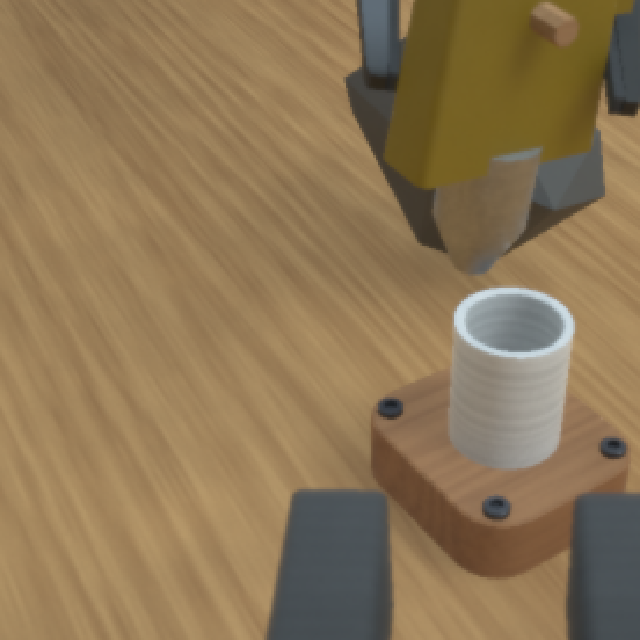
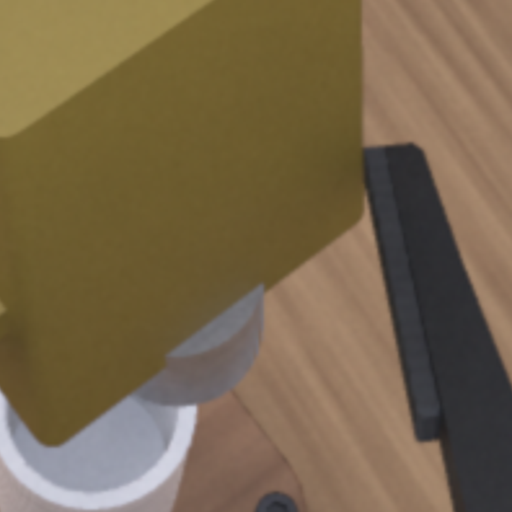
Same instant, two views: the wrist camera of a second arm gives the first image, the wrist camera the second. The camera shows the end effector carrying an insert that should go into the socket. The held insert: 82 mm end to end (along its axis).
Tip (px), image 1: [470, 264]
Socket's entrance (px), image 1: [514, 321]
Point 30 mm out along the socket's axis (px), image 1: [527, 178]
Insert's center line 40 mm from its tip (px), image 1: [509, 52]
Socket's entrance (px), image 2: [93, 405]
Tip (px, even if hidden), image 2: [183, 355]
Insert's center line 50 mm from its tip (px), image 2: [165, 160]
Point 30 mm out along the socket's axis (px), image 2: [103, 308]
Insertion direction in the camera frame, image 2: [-0.10, 0.50, 0.86]
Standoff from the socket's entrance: 13.0 mm
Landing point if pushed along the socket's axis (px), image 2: [174, 394]
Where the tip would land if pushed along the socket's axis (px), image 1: [467, 323]
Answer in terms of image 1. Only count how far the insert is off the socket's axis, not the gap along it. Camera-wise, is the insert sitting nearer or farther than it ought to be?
nearer
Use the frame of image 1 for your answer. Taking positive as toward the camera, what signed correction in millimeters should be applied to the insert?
-1.8 mm
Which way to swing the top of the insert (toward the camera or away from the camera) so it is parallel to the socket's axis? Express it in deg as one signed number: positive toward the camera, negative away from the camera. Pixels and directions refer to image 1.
1
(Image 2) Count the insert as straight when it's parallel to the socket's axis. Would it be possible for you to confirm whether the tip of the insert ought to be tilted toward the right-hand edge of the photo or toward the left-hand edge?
It ought to be tilted toward the left-hand edge.
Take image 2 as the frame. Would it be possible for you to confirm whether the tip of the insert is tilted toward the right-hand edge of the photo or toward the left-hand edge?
It is tilted toward the right-hand edge.
